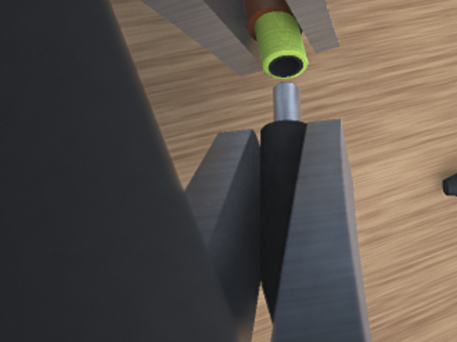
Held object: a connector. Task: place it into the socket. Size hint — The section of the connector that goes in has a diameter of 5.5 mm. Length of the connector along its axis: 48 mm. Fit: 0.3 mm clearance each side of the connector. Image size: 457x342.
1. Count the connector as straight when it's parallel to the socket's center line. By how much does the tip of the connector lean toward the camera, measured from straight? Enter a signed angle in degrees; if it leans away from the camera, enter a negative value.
3°
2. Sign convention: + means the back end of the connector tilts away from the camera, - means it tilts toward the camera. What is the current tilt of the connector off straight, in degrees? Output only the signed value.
+3
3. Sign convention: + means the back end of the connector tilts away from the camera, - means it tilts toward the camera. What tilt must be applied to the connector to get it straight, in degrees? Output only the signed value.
-3
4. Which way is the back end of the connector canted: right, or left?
It's canted left.
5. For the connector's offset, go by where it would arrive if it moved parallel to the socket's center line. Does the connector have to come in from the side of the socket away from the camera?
No
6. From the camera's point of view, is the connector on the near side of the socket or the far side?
The near side.
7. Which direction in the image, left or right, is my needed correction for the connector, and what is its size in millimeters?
Right, 0.9 mm
